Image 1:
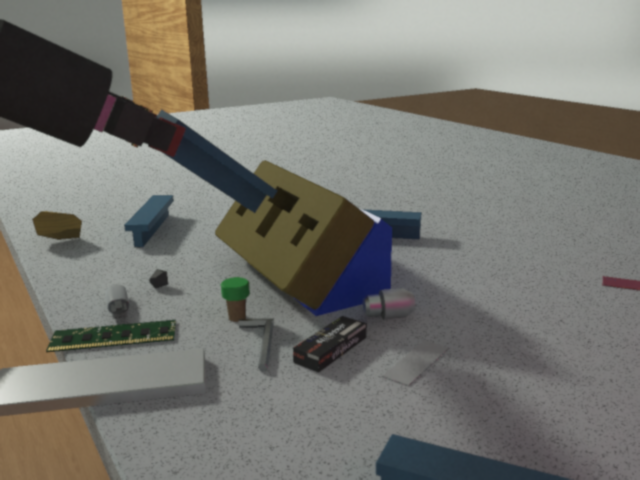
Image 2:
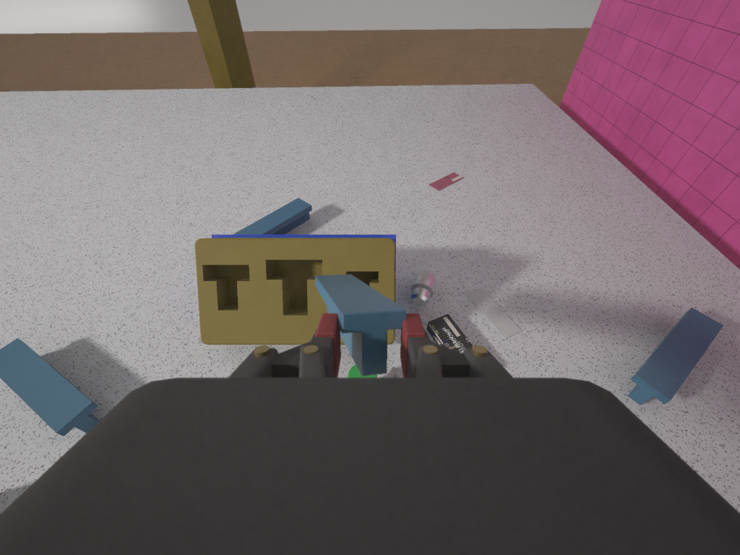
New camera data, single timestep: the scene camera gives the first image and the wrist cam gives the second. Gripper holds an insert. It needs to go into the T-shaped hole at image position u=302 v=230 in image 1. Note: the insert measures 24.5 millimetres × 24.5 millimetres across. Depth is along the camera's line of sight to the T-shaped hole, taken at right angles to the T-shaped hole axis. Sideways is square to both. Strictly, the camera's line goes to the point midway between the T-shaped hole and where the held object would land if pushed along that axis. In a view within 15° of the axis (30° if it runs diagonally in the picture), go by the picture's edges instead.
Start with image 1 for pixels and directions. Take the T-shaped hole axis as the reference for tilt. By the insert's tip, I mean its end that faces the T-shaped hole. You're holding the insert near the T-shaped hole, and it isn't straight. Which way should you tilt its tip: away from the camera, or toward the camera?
toward
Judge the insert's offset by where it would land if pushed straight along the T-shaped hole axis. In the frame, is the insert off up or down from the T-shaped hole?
up
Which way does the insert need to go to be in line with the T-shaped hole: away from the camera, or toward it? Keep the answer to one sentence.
It needs to go toward the camera.
